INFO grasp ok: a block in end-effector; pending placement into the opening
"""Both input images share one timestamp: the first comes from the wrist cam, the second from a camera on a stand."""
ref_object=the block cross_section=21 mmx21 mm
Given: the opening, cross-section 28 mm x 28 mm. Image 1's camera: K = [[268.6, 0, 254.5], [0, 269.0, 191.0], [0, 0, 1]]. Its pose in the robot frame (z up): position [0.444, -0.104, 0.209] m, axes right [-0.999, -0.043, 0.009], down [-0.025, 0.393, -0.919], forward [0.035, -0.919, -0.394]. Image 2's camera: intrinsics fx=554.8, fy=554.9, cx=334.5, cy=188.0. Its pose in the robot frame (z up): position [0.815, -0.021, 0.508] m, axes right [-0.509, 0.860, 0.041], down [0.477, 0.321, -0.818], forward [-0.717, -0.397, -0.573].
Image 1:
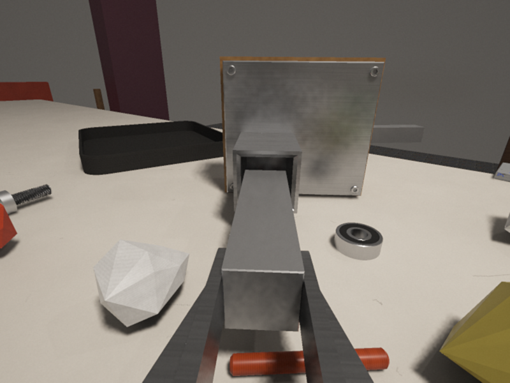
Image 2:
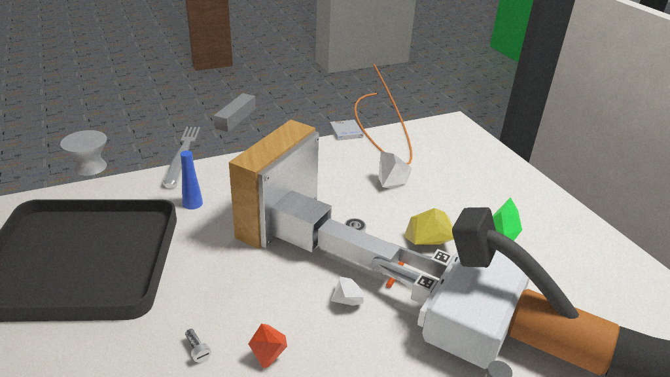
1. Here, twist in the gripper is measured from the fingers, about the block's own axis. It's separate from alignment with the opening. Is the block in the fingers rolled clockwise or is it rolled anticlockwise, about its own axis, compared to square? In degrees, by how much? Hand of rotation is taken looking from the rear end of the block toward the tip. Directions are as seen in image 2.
0°
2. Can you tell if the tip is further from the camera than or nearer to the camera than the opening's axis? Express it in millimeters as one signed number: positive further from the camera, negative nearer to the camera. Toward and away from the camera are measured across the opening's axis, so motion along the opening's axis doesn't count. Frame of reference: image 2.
1.2
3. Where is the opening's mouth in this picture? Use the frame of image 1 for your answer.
[266, 183]
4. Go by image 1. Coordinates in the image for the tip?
[264, 188]
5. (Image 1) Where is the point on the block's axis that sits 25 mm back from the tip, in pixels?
[264, 209]
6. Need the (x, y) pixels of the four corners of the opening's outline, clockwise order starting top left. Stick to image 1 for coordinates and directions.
[240, 157], [293, 158], [290, 207], [240, 205]
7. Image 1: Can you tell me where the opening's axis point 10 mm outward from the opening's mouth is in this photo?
[266, 190]
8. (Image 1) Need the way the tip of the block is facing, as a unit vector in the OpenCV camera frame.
[0.04, -0.39, 0.92]
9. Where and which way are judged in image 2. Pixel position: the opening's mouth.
[322, 229]
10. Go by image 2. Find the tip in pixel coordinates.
[323, 231]
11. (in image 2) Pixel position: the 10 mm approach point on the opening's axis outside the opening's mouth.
[330, 232]
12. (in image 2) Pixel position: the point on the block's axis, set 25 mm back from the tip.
[344, 240]
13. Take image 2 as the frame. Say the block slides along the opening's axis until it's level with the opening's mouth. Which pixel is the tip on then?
[321, 231]
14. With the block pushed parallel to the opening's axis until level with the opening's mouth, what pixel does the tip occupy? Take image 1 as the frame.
[264, 187]
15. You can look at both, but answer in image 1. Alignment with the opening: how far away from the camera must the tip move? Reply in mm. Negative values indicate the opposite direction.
-2.4
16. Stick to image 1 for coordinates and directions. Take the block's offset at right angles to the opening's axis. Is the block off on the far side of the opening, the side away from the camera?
Yes
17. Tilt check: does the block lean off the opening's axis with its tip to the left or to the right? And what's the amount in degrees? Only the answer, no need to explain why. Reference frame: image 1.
0°
